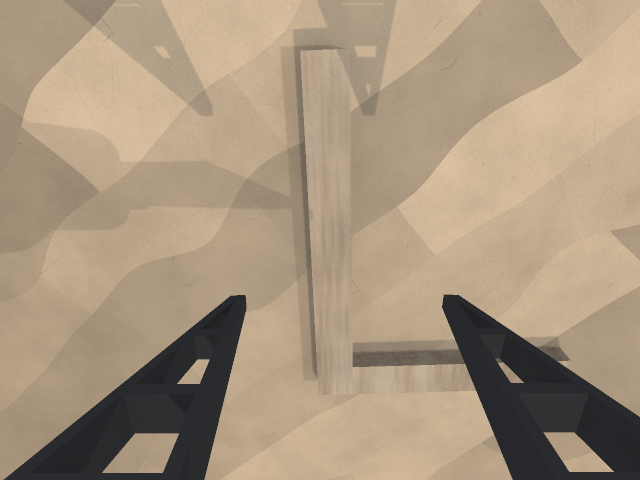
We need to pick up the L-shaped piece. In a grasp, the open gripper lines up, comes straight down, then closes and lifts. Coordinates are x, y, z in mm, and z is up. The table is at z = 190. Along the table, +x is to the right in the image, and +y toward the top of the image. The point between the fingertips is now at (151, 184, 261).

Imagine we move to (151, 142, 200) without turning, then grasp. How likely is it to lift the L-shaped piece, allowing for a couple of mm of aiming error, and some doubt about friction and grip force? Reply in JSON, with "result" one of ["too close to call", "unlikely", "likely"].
{"result": "too close to call"}
